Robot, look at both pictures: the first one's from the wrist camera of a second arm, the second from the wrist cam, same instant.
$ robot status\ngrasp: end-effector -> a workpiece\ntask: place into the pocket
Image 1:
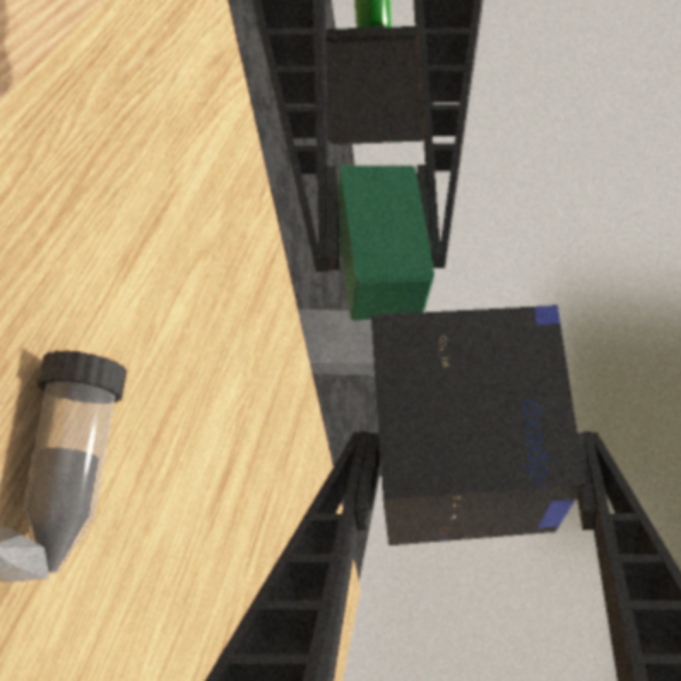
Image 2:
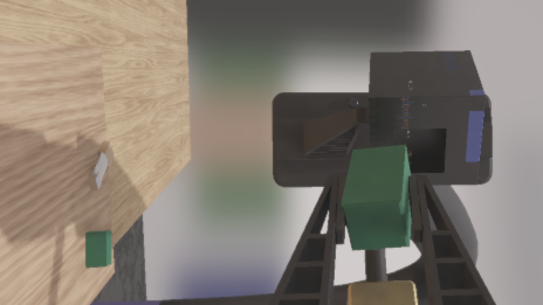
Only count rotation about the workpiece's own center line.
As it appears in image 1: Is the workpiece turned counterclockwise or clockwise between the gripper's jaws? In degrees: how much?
Clockwise, 8 degrees
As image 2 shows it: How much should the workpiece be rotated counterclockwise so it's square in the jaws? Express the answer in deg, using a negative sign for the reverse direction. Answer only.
-8
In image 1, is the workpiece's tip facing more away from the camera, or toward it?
Toward
